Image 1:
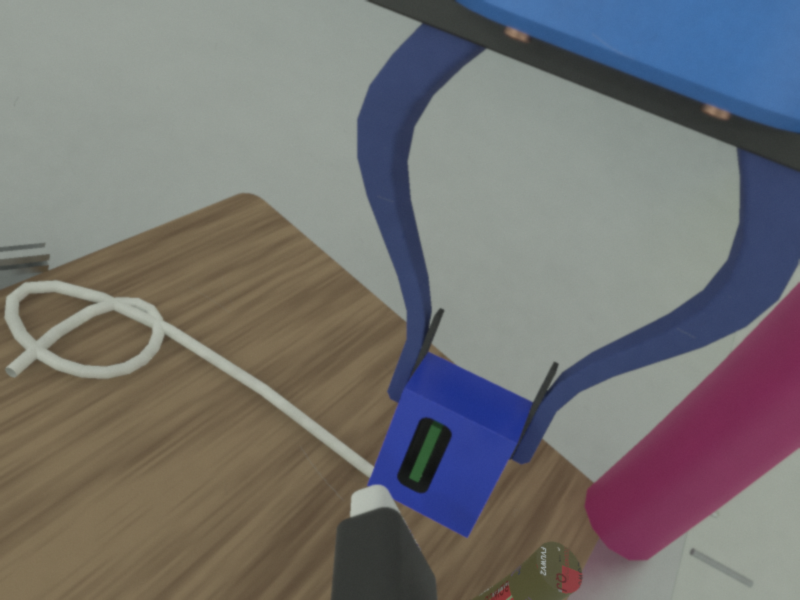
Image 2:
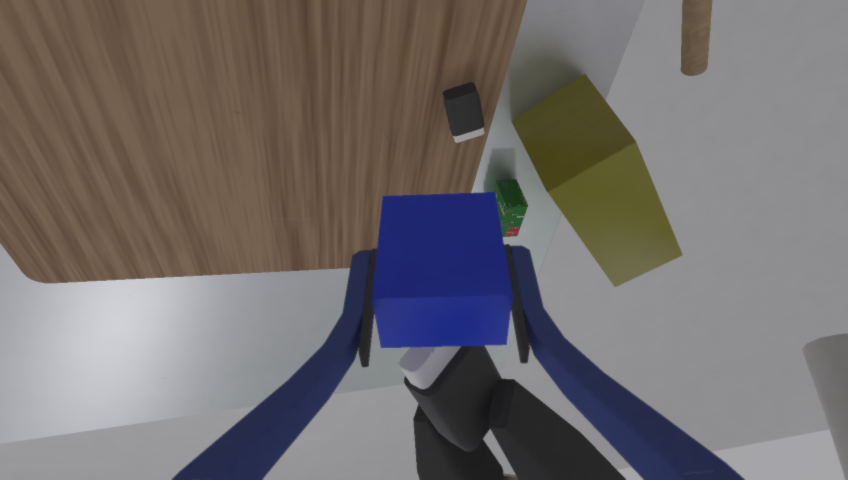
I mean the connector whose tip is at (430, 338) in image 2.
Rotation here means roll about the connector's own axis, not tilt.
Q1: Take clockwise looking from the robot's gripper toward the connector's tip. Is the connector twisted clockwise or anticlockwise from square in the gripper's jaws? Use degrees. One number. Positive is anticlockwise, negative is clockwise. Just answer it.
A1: 23
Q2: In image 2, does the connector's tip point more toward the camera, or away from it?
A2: Toward
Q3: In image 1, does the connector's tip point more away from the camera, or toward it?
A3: Away
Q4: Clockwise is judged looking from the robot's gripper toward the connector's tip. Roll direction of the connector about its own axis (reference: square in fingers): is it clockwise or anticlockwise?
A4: Anticlockwise
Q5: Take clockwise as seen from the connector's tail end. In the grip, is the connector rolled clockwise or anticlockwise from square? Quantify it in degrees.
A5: Anticlockwise, 23°
